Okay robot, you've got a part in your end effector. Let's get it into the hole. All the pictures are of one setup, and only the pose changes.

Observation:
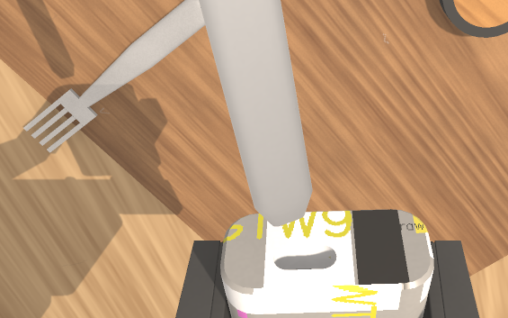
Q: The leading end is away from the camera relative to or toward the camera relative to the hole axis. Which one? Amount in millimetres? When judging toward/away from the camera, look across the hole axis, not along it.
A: Away, 1.3 mm

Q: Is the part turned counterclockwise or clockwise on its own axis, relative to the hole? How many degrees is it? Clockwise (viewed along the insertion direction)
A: Counterclockwise, 21°
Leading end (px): (287, 218)

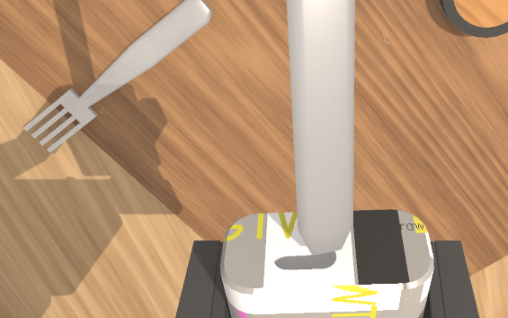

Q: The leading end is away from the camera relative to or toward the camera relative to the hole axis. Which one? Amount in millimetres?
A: Away, 0.5 mm

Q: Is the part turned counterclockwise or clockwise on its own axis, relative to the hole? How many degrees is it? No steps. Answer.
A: Counterclockwise, 17°
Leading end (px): (326, 248)
